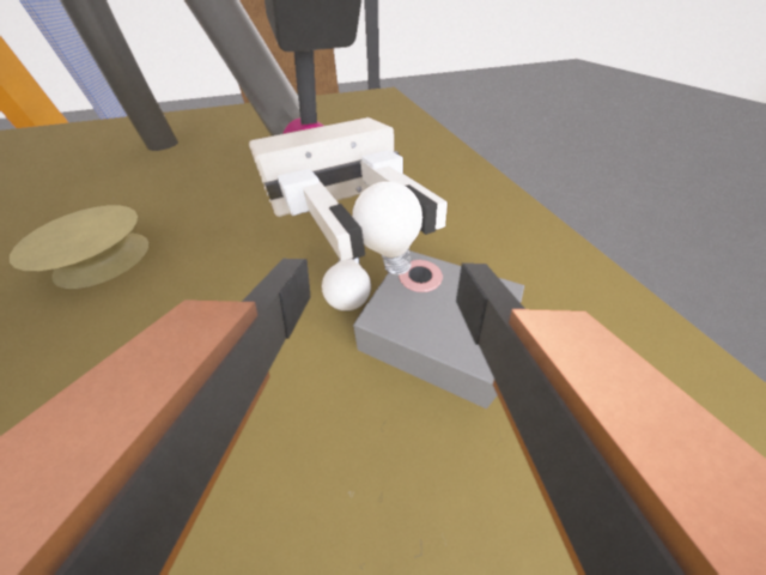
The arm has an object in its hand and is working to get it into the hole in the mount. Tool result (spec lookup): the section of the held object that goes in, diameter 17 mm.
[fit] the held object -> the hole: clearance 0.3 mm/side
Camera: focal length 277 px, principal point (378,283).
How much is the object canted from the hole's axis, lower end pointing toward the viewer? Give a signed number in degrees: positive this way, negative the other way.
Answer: -6
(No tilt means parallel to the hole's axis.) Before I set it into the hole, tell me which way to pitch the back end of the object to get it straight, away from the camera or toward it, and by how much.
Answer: Away from the camera by 6°
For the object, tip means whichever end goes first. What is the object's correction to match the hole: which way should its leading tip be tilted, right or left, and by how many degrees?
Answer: Left, 10 degrees
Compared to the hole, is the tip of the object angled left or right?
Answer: Right.
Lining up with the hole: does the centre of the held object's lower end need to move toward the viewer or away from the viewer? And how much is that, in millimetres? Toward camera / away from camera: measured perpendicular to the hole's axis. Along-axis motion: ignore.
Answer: Away, 12 mm
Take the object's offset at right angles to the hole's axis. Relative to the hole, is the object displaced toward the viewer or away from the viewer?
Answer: Toward the viewer
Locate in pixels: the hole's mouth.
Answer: (420,274)
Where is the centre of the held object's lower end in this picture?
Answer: (398,265)
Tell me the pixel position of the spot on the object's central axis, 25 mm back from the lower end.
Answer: (391,236)
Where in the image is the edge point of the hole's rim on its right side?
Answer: (432,275)
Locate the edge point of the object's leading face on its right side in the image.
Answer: (410,264)
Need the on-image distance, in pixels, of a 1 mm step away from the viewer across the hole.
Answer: 1.0
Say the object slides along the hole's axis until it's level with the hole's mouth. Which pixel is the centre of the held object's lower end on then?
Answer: (397,284)
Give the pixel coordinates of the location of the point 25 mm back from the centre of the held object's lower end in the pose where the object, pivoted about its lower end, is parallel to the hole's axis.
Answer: (399,233)
